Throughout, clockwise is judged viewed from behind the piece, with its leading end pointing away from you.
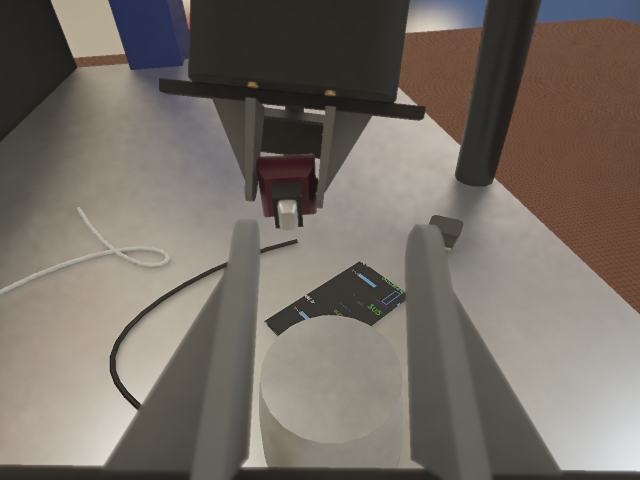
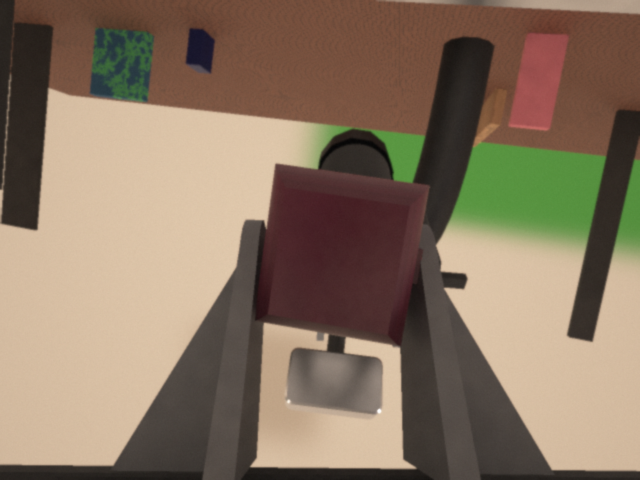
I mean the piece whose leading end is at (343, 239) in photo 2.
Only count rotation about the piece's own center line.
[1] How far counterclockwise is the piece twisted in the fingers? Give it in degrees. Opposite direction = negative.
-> -7
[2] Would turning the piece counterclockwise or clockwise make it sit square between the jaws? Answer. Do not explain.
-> Counterclockwise
